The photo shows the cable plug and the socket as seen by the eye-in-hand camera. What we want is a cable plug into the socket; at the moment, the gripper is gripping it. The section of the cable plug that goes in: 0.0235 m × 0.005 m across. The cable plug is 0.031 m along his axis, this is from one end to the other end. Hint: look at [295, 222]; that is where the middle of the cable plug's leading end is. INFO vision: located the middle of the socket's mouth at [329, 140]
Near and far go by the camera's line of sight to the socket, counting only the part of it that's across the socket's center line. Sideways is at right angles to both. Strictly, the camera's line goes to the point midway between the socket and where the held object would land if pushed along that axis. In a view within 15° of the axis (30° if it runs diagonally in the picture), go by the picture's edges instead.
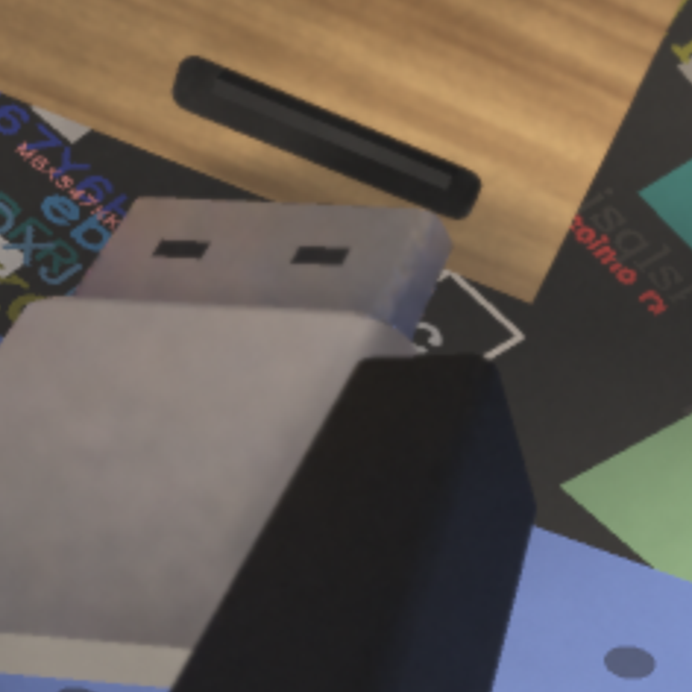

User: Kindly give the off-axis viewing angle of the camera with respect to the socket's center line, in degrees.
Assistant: 40

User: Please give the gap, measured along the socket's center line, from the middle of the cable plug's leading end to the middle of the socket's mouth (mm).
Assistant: 9.0

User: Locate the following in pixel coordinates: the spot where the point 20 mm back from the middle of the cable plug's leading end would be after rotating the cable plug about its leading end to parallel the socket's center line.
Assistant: [149, 417]

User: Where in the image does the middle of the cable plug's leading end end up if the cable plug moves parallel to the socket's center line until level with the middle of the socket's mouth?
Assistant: [344, 155]

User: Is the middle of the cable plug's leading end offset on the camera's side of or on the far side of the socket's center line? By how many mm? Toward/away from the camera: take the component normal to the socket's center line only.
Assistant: 0.5 mm to the far side

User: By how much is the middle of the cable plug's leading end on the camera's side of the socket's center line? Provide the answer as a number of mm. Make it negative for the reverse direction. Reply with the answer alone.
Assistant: -0.5

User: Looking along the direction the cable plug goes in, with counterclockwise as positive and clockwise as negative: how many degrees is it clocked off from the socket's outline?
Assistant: 31°

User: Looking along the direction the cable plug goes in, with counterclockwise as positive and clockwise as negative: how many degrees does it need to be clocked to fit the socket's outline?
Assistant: -31°

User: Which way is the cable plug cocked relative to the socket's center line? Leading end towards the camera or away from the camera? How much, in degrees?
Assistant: 16 deg towards

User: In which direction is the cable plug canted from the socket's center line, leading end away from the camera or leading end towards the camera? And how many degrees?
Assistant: 16 deg towards
